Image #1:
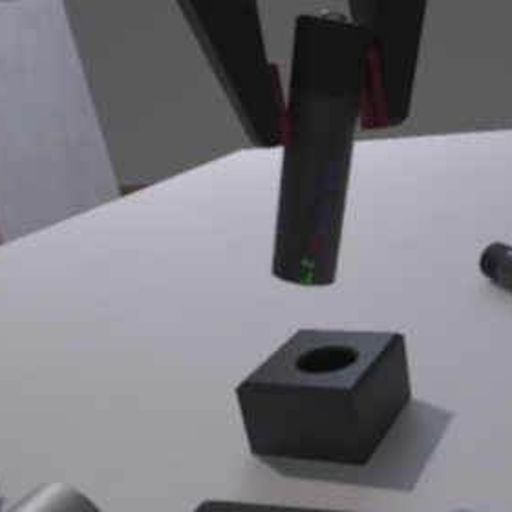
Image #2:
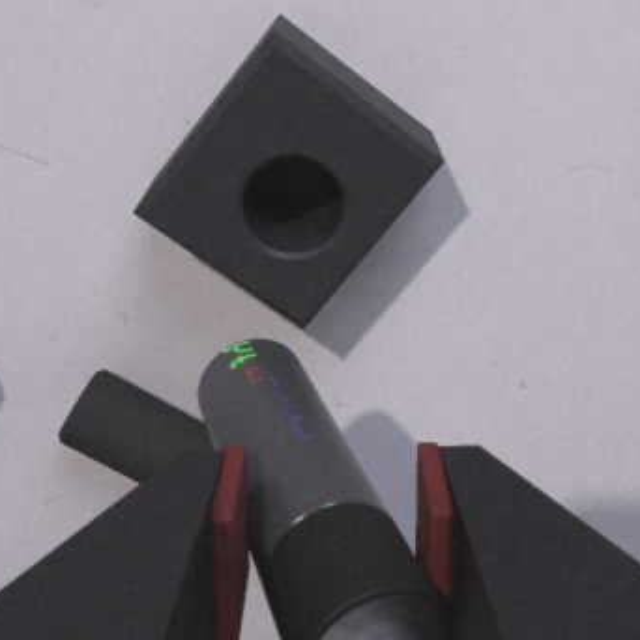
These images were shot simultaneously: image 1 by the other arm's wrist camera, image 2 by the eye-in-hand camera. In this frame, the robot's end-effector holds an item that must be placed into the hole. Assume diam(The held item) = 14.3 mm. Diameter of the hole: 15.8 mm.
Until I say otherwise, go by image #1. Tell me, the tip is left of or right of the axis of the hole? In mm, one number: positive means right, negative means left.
-2.2
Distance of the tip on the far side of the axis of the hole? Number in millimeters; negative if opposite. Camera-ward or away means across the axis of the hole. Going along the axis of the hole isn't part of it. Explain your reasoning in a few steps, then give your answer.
Image #1: tip at (303, 277), hole at (327, 359)
Image #2: tip at (251, 386), hole at (292, 207)
Let g be the gap along the axis, d the offset away from image #1's camera, and s the offset to the right in image #1
s ≈ -2.2 mm
In image #1 it looks 18.5 mm out along the axis: 0.91 g + 0.4 d = 18.5
In image #2 it looks 24.3 mm out along the axis: 0.32 g - 0.95 d + 0.03 s = 24.3
Solving: g = 27.5 mm, d = -16.4 mm
=> -16.4
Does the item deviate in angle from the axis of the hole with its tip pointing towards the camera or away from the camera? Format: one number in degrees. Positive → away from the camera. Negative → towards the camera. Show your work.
If it were straight, the item would be seen about 73° from end-on
It's seen about 76° from end-on
Its tail end leans 76 - 73 = 3° away from the camera, so its tip points towards the camera
=> -3
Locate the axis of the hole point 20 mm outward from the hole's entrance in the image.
(314, 285)
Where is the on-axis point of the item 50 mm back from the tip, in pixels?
(333, 21)
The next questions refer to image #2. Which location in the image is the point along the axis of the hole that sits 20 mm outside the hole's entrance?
(287, 253)
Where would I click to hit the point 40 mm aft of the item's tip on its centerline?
(343, 584)
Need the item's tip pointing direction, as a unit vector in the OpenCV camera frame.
[-0.35, -0.29, 0.89]
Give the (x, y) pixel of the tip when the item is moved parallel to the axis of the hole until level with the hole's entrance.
(265, 301)
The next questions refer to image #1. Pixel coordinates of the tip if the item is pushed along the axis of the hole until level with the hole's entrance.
(323, 387)
